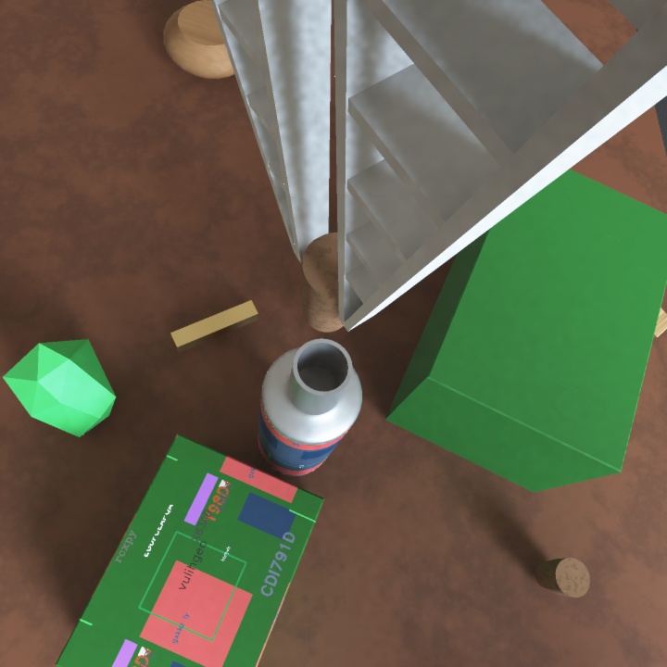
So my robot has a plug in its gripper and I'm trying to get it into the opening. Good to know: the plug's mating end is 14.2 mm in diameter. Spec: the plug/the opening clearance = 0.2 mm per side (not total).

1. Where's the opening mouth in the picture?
(322, 366)
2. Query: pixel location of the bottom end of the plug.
(325, 310)
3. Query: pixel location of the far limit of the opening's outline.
(330, 344)
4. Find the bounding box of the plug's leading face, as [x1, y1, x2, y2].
[302, 289, 348, 332]
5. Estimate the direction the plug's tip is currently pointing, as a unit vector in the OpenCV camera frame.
[-0.14, 0.36, 0.92]
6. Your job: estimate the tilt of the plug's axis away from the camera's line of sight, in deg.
24.8°
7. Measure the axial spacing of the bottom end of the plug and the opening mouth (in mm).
32.8 mm
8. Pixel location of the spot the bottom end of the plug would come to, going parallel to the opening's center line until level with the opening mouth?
(311, 355)
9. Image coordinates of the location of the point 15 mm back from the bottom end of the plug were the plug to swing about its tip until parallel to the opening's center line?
(334, 281)
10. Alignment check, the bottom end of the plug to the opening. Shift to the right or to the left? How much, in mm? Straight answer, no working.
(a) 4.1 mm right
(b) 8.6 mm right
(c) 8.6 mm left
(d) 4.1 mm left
a
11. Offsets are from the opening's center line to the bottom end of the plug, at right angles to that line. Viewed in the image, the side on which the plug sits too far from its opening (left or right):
Left
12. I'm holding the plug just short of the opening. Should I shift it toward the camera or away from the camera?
I should shift it toward the camera.
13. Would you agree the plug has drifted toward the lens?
No
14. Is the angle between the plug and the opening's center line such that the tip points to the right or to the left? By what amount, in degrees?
0.0°
